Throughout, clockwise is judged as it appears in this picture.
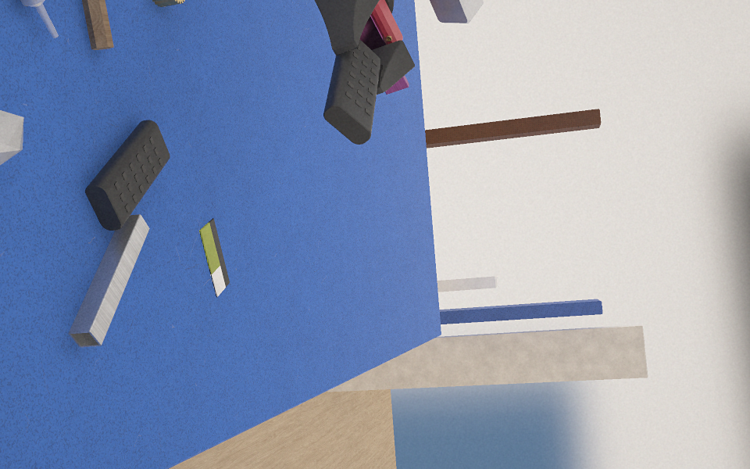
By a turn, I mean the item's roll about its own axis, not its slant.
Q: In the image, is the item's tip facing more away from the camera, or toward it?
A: toward
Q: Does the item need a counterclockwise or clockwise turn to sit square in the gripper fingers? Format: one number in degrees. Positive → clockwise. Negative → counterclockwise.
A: 20
